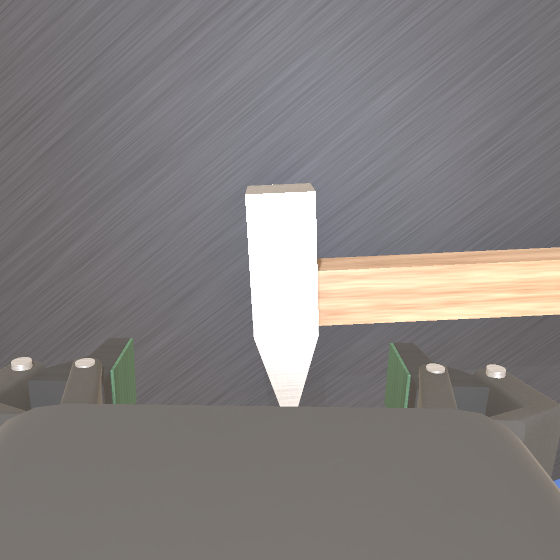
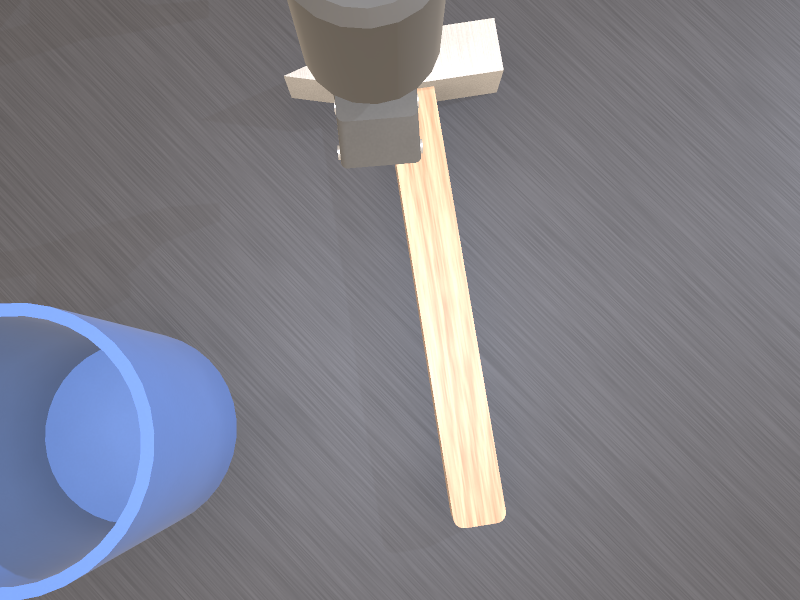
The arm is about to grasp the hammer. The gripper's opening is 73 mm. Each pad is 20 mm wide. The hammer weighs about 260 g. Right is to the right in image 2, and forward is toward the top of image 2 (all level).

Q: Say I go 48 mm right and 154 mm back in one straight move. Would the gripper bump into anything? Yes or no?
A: No
